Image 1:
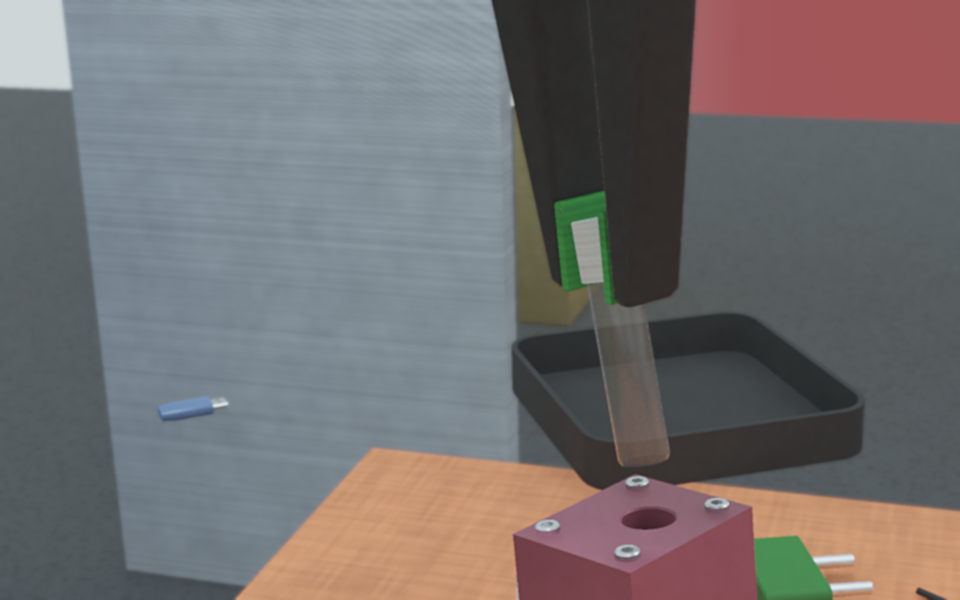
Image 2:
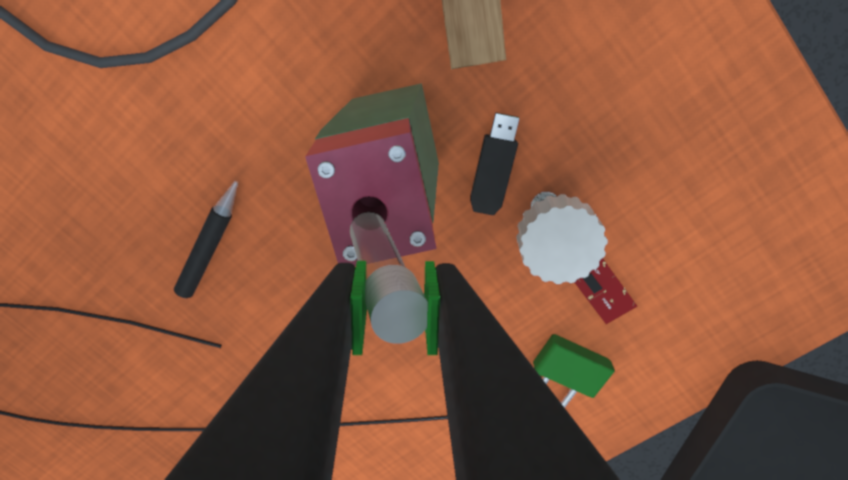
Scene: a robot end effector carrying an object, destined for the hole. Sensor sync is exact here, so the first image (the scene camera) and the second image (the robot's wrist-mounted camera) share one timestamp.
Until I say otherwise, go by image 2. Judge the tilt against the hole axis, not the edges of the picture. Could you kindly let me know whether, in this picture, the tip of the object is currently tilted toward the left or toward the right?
The tip is tilted toward the left.
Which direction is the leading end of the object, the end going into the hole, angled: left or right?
left
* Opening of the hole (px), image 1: (648, 517)
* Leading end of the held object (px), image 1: (644, 460)
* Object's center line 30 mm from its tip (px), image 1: (621, 326)
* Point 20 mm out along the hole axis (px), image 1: (642, 432)
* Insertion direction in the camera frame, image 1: [0.09, 0.96, 0.26]
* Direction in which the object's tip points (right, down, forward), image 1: [0.18, 0.98, 0.09]
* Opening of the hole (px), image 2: (369, 213)
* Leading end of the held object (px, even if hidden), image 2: (367, 228)
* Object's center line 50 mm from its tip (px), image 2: (398, 308)
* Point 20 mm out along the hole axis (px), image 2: (366, 236)
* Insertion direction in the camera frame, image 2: [-0.03, -0.38, 0.92]
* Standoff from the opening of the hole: 0.013 m
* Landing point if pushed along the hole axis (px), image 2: (369, 214)
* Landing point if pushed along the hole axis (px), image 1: (648, 517)
